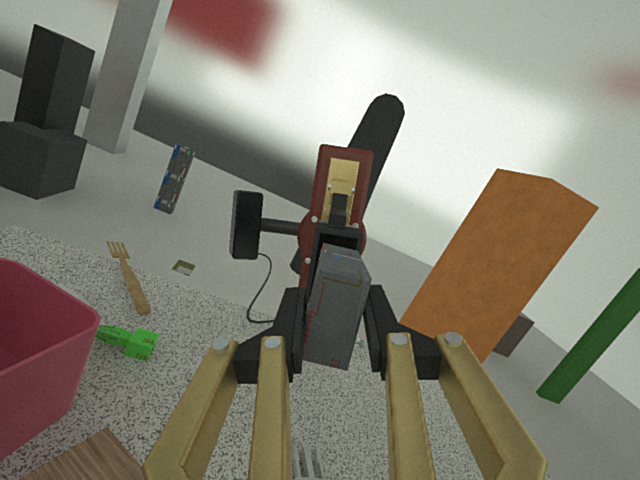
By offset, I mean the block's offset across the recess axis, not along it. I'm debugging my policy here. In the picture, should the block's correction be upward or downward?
Upward
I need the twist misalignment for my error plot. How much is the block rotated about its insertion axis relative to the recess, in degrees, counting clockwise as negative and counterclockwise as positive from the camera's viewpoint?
-4.3°
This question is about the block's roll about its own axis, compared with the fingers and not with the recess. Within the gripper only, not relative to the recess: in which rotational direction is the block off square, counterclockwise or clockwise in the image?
Clockwise
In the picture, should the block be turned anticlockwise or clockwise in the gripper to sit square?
anticlockwise
